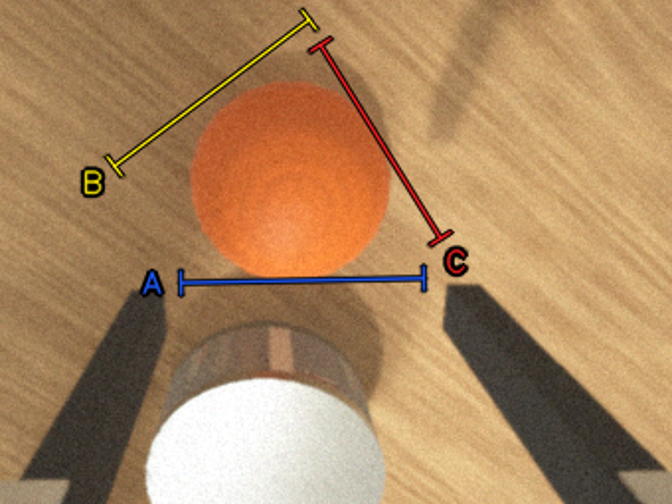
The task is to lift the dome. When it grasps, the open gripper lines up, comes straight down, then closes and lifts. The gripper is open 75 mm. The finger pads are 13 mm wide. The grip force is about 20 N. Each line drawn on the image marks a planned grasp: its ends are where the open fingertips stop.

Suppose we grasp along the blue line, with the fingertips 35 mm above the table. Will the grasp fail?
Yes
